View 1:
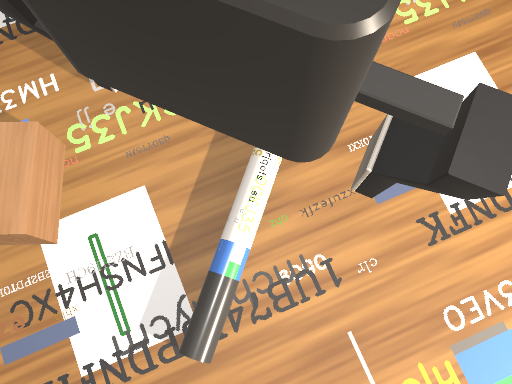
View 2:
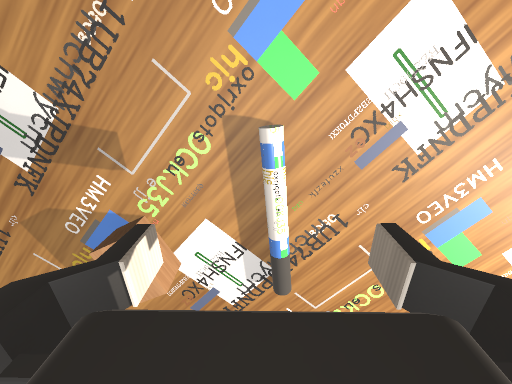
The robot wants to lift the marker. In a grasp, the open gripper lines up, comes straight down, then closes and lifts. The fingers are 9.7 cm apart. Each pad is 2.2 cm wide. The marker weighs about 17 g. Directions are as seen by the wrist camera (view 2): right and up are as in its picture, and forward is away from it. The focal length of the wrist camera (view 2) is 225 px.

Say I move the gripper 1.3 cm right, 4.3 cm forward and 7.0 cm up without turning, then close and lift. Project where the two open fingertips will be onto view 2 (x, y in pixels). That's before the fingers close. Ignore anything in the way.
(207, 122) and (357, 119)

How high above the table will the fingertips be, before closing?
0.6 cm

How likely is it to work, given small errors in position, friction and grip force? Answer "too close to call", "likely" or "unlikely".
likely
